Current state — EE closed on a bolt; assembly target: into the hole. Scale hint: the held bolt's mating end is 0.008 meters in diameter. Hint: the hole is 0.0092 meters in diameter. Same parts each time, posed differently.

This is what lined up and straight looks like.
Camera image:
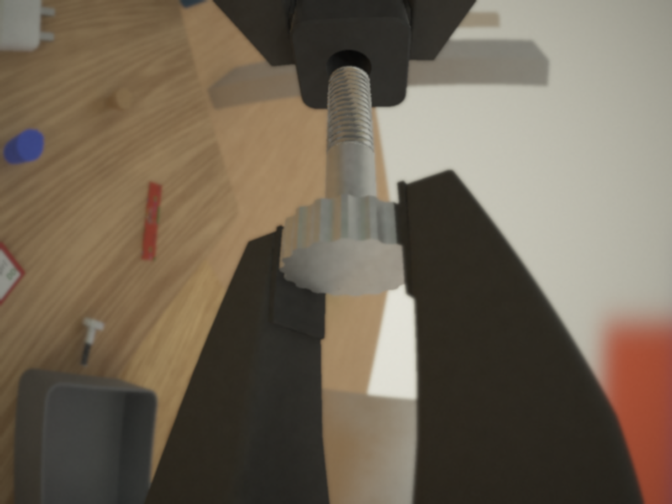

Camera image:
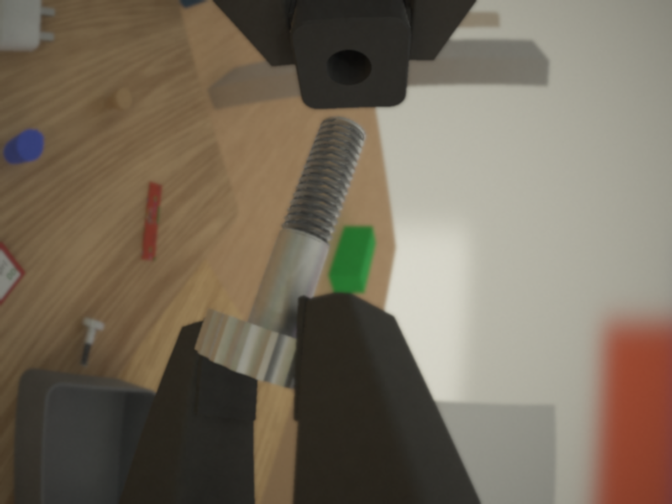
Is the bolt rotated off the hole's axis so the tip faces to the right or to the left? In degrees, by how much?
17° right
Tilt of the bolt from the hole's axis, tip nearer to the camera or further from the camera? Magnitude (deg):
11° nearer
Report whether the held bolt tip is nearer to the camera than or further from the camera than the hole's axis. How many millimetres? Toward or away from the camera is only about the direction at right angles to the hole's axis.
2 mm nearer
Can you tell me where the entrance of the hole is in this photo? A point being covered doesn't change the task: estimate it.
[348, 67]
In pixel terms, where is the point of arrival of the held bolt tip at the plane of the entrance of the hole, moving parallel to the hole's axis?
[343, 61]
